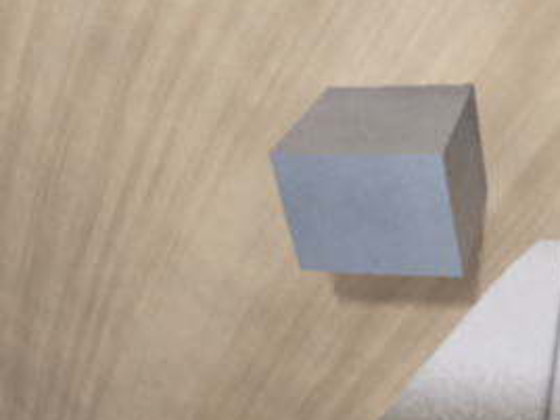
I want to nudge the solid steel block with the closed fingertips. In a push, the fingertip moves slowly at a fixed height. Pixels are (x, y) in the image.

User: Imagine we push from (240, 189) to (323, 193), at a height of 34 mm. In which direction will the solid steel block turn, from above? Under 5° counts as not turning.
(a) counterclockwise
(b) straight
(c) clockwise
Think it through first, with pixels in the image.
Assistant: In the image, it goes mostly right.
The center of mass is at (388, 175). Projected to the push's height, it's at (378, 193).
The push's line passes through the center of mass.
Pushing right, through the center of mass, slides it with almost no turn.
Answer: b
